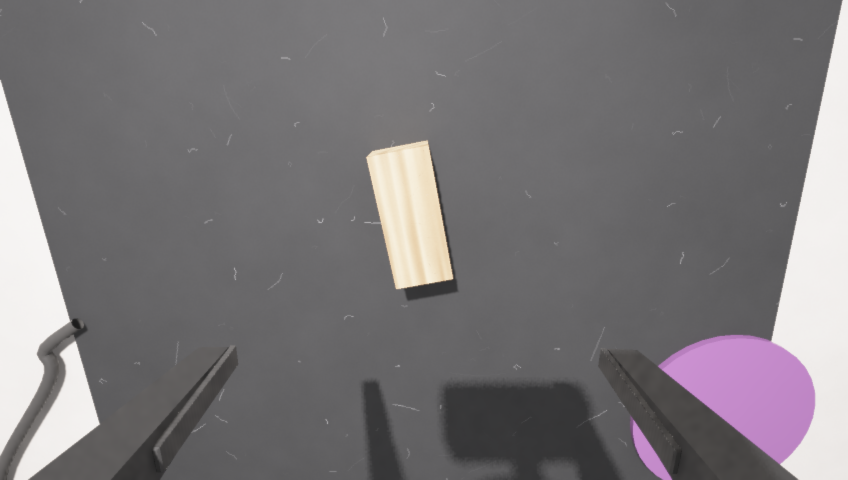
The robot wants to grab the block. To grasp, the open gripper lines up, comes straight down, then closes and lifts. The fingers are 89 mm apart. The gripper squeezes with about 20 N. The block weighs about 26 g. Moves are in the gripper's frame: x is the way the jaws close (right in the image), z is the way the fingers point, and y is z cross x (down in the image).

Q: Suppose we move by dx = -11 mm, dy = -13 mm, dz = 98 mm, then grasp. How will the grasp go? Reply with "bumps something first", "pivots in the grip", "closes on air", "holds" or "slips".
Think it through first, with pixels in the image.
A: Open fingertips: (293, 210) and (494, 212)
Their height above the table: 29 mm
Way in: clear.
Between the pads: nothing. They close 4 mm short of it.
Answer: closes on air

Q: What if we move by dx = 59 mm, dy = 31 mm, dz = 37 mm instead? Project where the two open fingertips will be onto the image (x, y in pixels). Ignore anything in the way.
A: (460, 378) and (717, 379)

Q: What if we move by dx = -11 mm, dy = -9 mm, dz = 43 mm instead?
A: (250, 260) and (520, 262)

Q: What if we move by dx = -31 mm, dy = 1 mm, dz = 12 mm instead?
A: (139, 334) and (469, 336)

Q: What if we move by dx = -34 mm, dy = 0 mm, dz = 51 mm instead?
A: (195, 276) and (448, 278)

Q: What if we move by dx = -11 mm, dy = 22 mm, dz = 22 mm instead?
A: (236, 378) and (527, 380)
